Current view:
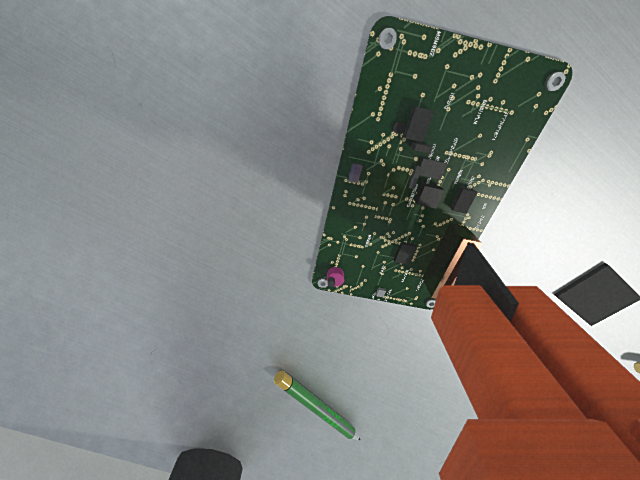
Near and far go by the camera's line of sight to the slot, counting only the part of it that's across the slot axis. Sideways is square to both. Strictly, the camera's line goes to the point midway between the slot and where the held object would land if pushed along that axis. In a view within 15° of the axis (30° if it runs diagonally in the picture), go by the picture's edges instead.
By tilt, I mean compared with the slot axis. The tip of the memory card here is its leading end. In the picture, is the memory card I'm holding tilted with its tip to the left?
No
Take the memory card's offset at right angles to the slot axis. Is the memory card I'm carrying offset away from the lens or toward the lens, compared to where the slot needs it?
It's offset toward the lens.
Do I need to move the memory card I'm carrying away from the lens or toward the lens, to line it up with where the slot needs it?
I need to move it away from the lens.
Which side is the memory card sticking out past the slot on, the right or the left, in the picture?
right
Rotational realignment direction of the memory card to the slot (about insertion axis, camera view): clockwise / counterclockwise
clockwise
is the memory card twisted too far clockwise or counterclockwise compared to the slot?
counterclockwise
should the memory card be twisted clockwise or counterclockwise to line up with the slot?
clockwise
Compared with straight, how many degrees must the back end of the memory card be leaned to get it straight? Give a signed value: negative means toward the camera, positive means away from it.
+4°
